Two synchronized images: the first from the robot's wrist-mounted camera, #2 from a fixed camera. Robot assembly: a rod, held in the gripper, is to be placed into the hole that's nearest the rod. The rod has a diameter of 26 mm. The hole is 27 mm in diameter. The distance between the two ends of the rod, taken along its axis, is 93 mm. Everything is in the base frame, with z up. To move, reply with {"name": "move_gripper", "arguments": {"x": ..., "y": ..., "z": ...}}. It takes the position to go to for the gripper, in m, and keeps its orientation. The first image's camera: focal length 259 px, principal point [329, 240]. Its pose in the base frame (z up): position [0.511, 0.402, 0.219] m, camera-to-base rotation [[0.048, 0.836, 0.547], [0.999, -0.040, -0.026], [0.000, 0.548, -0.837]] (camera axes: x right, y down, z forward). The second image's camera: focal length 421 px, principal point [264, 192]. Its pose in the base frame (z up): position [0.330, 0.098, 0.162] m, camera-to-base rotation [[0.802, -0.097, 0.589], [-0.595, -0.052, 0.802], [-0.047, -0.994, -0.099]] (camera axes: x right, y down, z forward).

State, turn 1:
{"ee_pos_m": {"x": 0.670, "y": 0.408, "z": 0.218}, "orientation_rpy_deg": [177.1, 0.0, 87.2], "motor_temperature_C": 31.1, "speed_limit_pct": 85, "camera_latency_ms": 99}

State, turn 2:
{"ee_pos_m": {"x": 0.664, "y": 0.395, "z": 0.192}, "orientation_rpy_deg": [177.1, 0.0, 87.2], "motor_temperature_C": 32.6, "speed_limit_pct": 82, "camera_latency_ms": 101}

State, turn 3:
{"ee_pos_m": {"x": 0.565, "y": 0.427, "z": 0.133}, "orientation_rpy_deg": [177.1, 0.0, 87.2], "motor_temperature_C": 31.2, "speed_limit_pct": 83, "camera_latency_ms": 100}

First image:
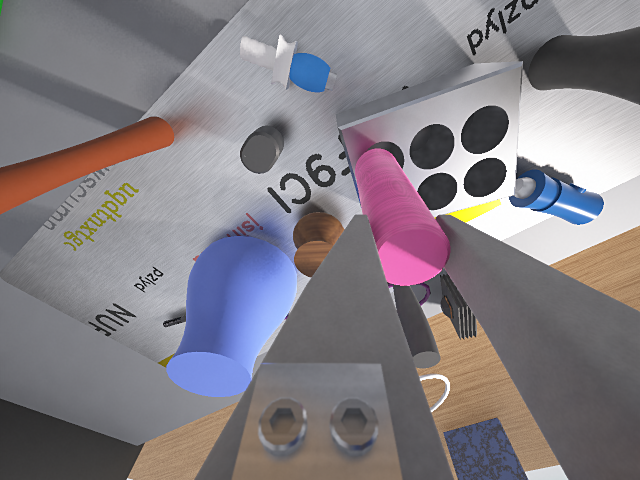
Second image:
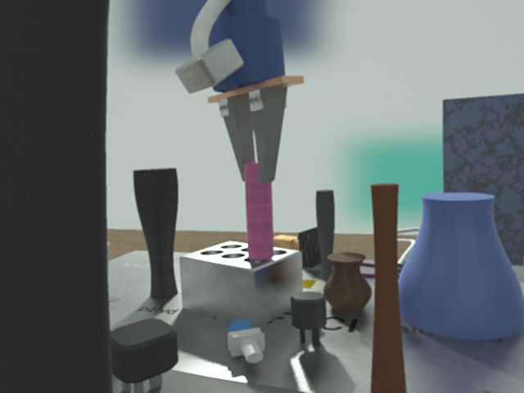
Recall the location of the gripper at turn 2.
{"x": 0.664, "y": 0.395, "z": 0.192}
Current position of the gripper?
{"x": 0.565, "y": 0.427, "z": 0.133}
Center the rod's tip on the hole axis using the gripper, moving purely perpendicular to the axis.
{"name": "move_gripper", "arguments": {"x": 0.562, "y": 0.432, "z": 0.133}}
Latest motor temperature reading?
31.2 C
